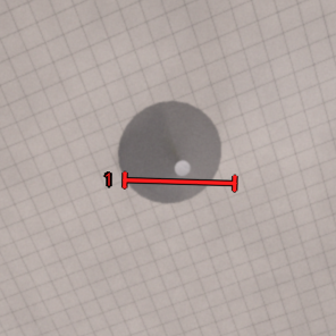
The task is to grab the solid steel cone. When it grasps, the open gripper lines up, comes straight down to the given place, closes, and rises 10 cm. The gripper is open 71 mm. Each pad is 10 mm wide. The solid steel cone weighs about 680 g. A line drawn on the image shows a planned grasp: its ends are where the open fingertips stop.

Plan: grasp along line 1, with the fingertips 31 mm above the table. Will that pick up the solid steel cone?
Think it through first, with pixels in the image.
Open fingertips: (124, 180) and (234, 183)
Way in: clear.
The fingers overlap it by 17 mm from their tips.
They meet a corner or a slope.
That's too steep for friction to hold.
Answer: No
